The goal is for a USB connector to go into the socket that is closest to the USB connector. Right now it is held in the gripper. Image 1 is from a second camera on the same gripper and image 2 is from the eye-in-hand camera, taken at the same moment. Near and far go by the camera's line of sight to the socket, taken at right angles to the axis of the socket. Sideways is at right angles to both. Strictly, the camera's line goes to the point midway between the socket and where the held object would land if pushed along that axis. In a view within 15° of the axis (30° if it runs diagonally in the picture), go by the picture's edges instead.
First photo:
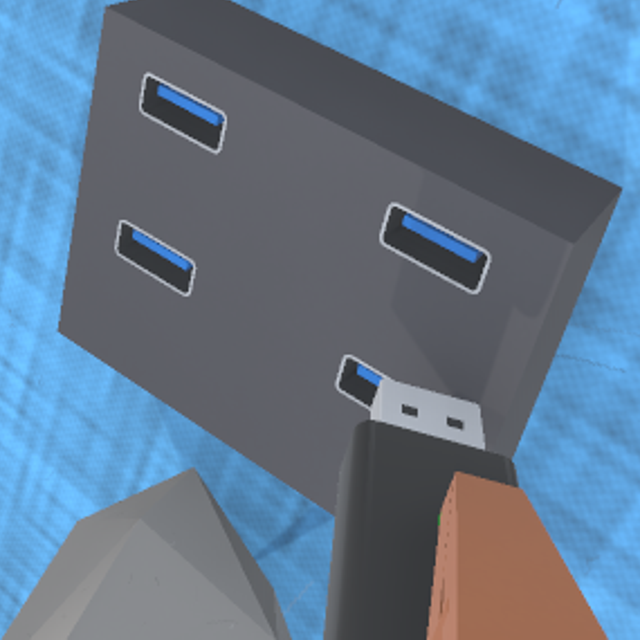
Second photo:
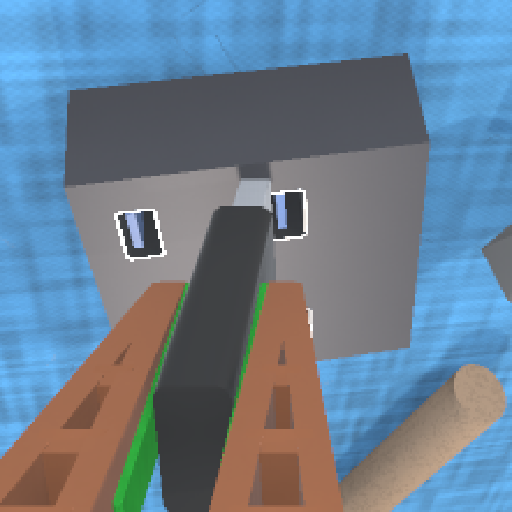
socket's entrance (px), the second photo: (287, 215)
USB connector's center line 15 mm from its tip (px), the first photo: (428, 486)
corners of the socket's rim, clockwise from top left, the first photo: (347, 355), (434, 407), (423, 439), (337, 387)

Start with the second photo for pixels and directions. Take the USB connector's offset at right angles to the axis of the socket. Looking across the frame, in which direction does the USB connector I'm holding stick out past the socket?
To the left.

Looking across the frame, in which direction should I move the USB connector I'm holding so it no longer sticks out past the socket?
To the right.

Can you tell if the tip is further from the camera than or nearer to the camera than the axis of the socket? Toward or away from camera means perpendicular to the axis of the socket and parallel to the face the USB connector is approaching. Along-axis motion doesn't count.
nearer

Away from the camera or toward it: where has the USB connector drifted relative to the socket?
Toward it

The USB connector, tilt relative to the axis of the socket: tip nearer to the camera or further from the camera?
further
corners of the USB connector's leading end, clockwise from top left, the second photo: (240, 178), (270, 178), (274, 249), (244, 249)
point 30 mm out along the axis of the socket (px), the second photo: (310, 400)
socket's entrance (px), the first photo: (384, 397)
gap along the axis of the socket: 3.0 mm

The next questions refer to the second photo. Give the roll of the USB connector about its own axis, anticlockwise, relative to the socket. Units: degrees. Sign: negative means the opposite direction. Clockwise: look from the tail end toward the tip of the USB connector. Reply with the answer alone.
0.0
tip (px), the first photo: (425, 406)
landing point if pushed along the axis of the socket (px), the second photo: (255, 197)
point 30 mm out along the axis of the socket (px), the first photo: (234, 552)
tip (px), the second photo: (257, 214)
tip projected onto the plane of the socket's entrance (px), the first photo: (436, 393)
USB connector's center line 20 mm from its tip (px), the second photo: (236, 294)
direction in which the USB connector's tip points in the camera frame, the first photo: [-0.01, -0.25, 0.97]

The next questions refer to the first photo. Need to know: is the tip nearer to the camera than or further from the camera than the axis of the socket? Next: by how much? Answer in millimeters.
6.3 mm nearer
